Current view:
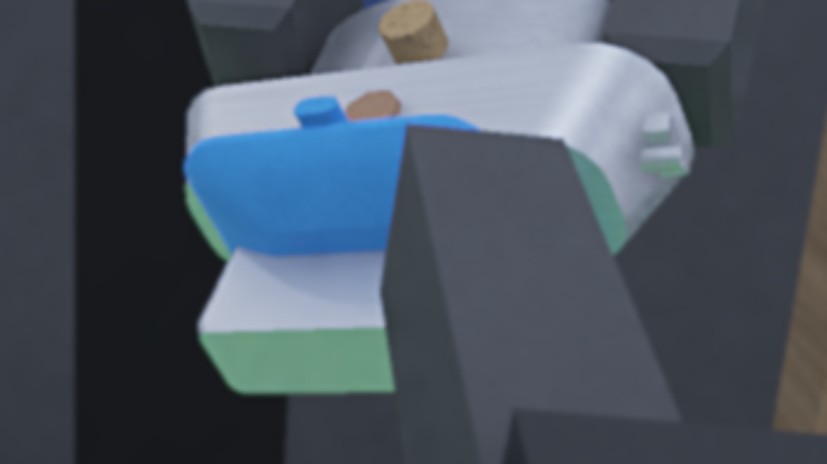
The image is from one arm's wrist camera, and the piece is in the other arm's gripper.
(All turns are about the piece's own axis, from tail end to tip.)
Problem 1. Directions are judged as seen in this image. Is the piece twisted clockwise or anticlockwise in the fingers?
anticlockwise

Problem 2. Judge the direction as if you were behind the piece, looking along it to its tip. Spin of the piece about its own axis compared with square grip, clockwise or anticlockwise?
clockwise
